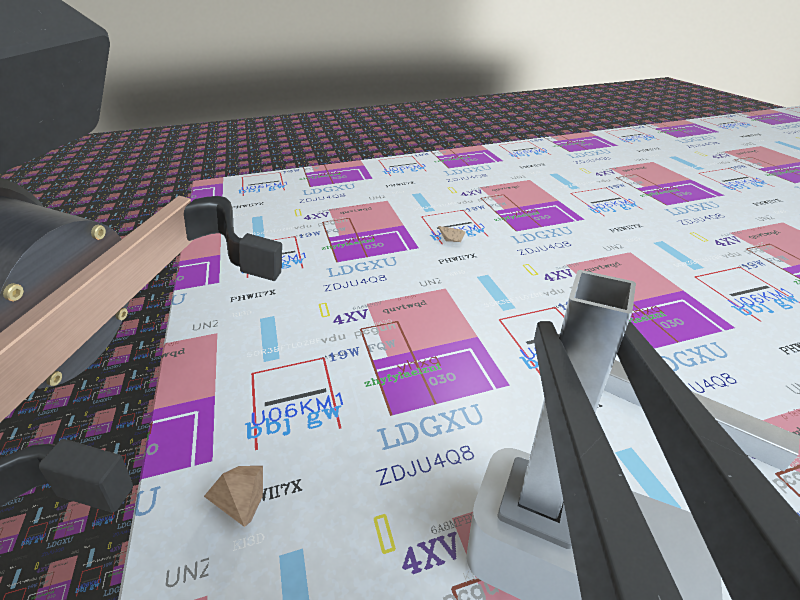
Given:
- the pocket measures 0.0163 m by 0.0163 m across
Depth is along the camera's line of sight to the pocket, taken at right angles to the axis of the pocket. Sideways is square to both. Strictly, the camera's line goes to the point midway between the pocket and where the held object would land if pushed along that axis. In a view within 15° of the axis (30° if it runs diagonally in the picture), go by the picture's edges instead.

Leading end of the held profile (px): (541, 494)
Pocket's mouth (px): (542, 496)
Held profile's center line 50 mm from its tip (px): (565, 414)
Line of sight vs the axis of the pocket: 33°
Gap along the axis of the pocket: 0.9 mm
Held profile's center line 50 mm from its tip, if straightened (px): (566, 413)
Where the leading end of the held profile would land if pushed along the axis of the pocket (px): (541, 495)
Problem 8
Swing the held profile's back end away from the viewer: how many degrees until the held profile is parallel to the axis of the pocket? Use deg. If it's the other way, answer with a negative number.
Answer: +1
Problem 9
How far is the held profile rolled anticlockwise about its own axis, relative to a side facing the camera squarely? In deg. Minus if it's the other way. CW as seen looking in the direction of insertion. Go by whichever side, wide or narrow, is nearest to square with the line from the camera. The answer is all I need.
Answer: +2
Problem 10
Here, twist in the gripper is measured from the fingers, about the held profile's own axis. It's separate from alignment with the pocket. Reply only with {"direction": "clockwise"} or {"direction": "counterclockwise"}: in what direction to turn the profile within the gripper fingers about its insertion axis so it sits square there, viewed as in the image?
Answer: {"direction": "counterclockwise"}
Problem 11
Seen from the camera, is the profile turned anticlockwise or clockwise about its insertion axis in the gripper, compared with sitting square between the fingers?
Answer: Clockwise
